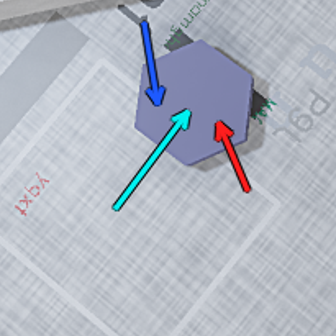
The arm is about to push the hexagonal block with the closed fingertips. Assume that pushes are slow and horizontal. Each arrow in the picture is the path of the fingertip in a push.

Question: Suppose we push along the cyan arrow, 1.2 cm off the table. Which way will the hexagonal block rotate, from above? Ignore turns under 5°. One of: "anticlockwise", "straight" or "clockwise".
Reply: straight
